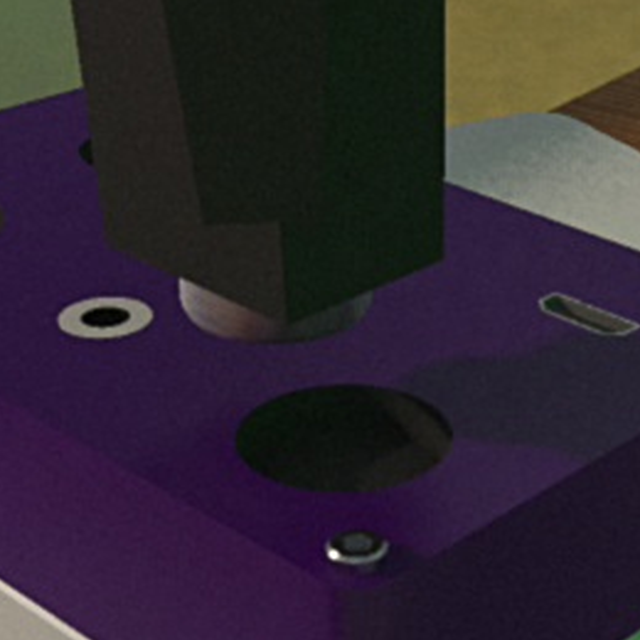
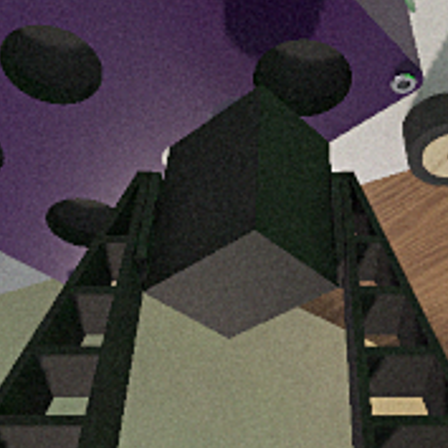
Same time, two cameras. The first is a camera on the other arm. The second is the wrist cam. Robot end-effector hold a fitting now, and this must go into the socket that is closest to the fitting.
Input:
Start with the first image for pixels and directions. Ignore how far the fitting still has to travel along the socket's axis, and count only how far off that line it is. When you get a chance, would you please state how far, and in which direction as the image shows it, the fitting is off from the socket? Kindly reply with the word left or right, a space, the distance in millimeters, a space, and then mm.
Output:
left 7 mm
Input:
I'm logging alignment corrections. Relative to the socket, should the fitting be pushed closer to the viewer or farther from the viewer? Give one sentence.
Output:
It should be pushed closer to the viewer.
